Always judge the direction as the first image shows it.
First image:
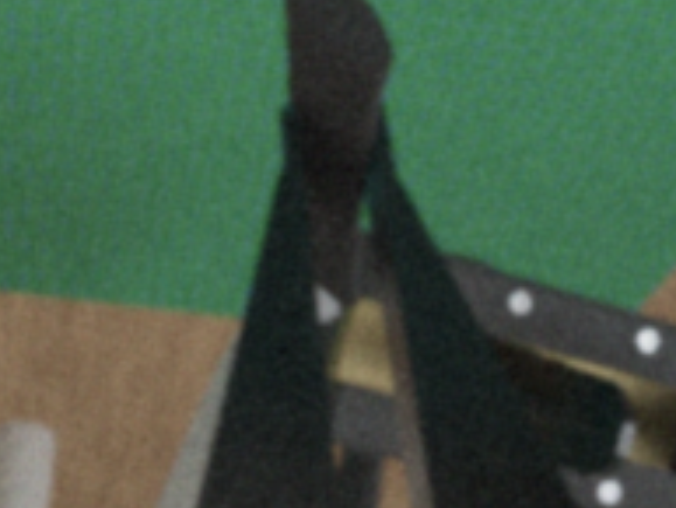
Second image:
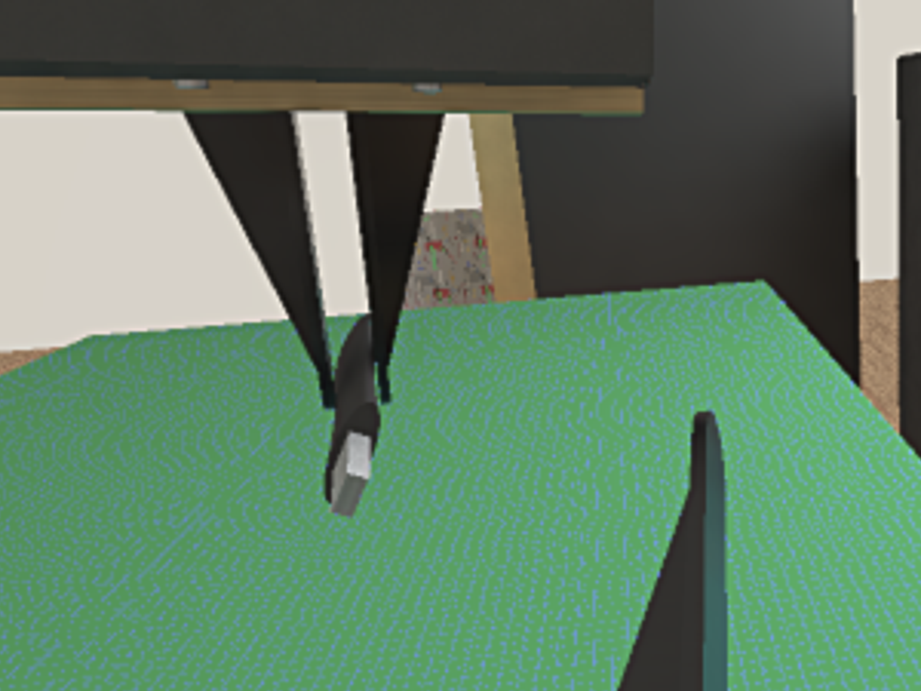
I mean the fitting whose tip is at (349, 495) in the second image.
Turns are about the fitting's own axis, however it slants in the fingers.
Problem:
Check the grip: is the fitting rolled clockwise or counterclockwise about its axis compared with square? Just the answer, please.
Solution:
counterclockwise
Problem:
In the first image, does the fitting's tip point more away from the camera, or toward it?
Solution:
away
